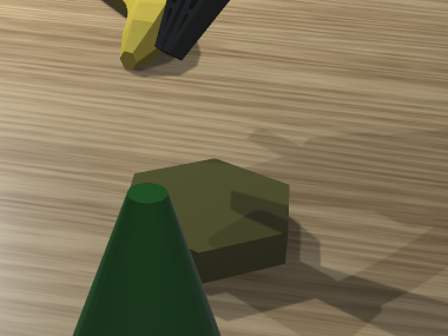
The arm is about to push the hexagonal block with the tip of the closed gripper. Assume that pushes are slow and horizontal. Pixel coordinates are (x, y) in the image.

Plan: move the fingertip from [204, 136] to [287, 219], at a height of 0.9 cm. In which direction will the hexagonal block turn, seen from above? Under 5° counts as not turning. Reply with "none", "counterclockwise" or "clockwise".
clockwise
